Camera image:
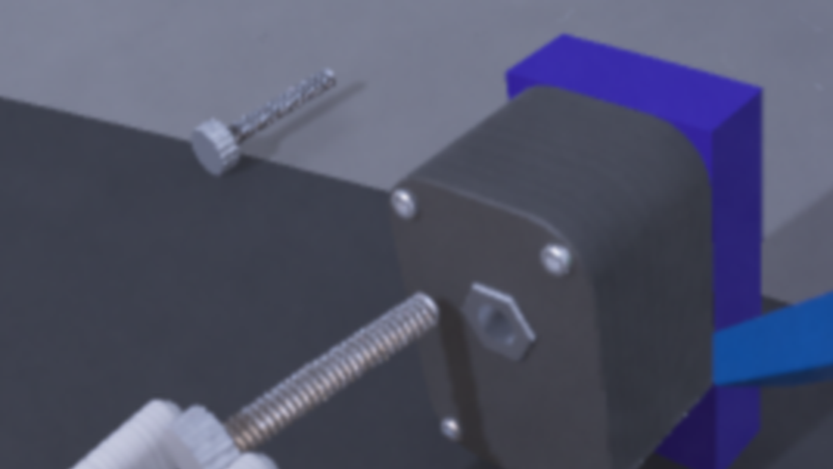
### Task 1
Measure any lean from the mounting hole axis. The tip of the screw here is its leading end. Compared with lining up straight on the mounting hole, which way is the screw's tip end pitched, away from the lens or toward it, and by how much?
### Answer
Toward the lens, 6°

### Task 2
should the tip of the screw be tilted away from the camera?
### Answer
yes

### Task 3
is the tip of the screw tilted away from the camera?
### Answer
no

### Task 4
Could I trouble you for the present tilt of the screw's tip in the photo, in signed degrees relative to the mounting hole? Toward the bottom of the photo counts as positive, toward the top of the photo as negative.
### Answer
+7°

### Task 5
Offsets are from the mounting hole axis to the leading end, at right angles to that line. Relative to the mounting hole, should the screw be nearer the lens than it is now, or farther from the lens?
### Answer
Nearer

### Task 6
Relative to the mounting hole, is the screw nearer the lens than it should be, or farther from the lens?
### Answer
Farther

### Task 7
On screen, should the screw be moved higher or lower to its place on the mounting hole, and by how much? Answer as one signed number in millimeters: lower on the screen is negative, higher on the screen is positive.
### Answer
-8.8 mm
